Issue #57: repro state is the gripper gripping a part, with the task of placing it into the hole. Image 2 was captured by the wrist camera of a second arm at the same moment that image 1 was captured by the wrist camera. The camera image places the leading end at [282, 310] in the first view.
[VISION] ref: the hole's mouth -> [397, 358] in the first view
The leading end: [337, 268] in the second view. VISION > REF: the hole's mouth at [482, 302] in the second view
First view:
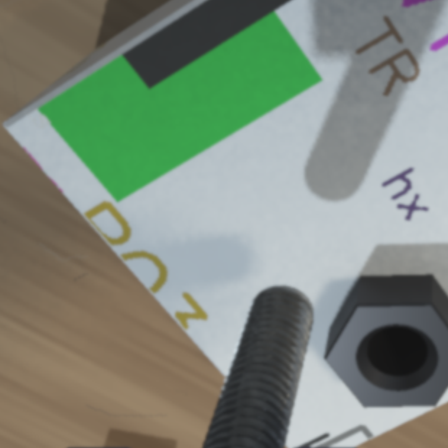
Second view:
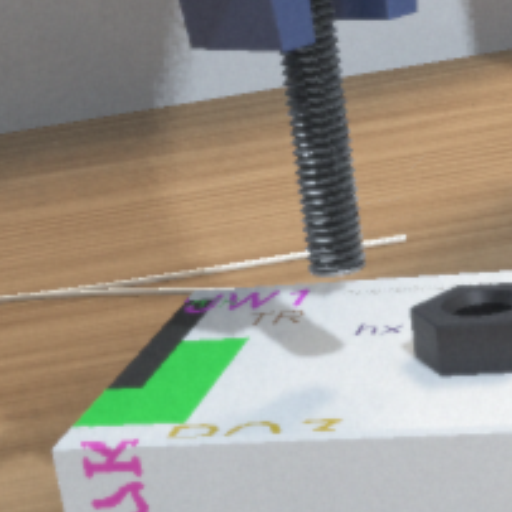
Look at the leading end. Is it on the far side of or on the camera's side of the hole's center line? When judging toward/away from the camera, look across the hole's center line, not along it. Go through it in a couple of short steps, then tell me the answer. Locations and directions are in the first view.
The first view: leading end at [282, 310], hole at [397, 358]
The second view: leading end at [337, 268], hole at [482, 302]
Let g be the gap along the axis, d the offset away from the first view's camera, and s the offset to the right in the first view
s ≈ -19.4 mm
In the first view it looks -6.1 mm out along the axis: 0.62 g + 0.78 d + 0.08 s = -6.1
In the second view it looks 8.2 mm out along the axis: 0.95 g - 0.23 d + 0.19 s = 8.2
Solving: g = 9.3 mm, d = -13.2 mm
So: camera's side
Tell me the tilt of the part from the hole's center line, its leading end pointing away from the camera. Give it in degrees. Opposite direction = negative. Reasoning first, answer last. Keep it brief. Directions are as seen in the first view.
If it were straight, the part would be seen about 37° from end-on
It's seen about 37° from end-on
Its back end leans 37 - 37 = 0°
So: 0
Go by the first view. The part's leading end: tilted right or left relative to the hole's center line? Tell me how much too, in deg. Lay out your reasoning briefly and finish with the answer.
Leading end at [282, 310]
20 mm back along its center line: [257, 400]
If it were straight, that would be at [257, 400]
The difference has a component of 0.0 px left
At about 7.69 px/mm, that's 0.0 / 7.69 = 0.0 mm
Its back end leans asin(0.0 / 20) = 0° that way
So: 0°
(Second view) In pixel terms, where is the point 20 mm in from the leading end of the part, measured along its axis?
[322, 150]
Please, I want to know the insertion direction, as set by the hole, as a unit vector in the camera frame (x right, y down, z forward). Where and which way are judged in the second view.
[0.13, 0.91, 0.39]
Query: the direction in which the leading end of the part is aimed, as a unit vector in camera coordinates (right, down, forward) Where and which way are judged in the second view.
[0.13, 0.91, 0.39]
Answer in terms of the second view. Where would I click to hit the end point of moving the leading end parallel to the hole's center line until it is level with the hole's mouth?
[344, 321]
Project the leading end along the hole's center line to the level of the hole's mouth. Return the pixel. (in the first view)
[292, 277]
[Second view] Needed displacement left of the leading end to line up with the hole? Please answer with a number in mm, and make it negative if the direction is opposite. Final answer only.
-23.4
